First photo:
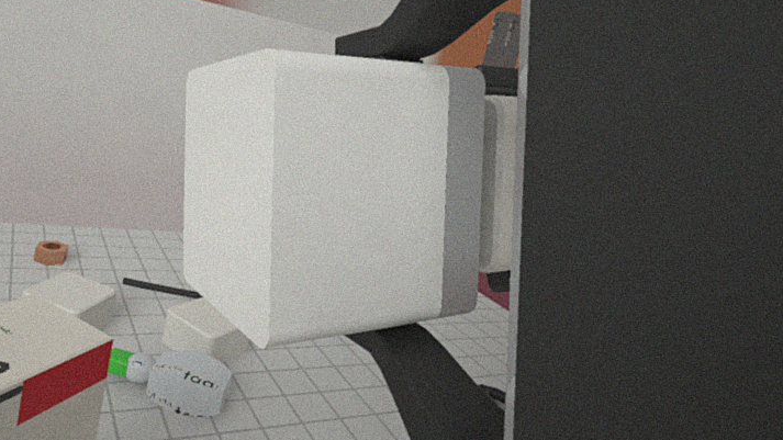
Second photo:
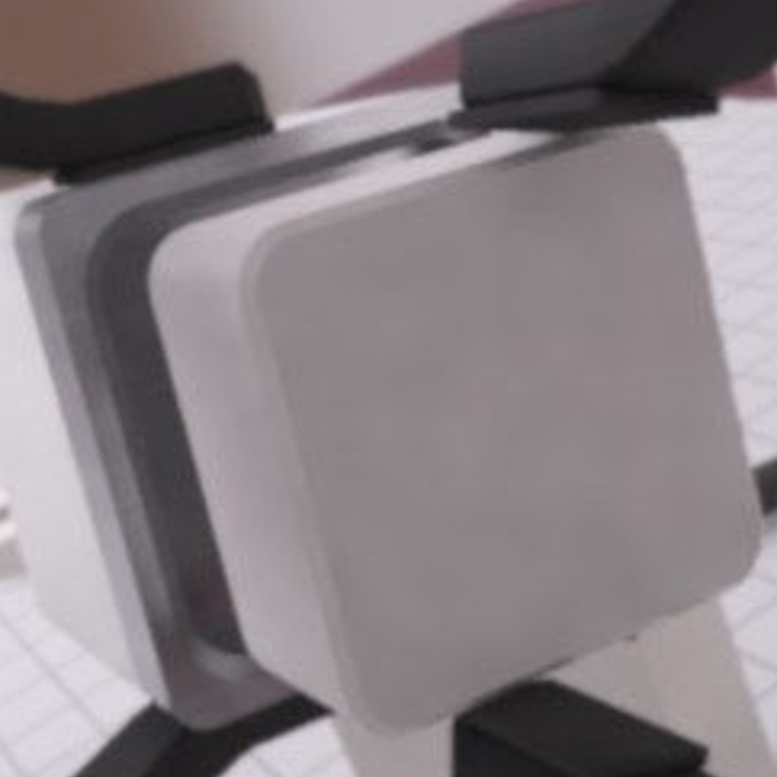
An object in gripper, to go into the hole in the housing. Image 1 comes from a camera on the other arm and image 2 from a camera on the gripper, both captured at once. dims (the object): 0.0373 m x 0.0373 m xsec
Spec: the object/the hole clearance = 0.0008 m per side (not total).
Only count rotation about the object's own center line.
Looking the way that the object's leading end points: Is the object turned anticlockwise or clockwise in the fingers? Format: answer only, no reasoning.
Anticlockwise
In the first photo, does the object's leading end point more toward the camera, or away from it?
Toward
